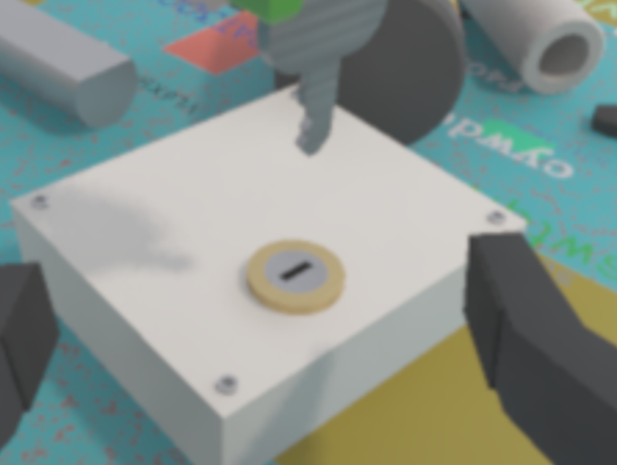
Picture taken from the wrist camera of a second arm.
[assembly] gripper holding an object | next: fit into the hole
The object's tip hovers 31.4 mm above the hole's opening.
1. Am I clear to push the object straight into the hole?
Yes. It's lined up and straight, so slide it straight in.
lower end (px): [309, 152]
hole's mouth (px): [296, 271]
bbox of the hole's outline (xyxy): [277, 260, 314, 282]
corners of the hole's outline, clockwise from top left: [277, 276], [306, 260], [314, 266], [285, 282]
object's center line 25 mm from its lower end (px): [323, 29]
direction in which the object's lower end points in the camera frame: [-0.04, 0.71, 0.71]
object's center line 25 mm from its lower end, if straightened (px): [323, 29]
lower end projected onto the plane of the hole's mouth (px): [296, 271]
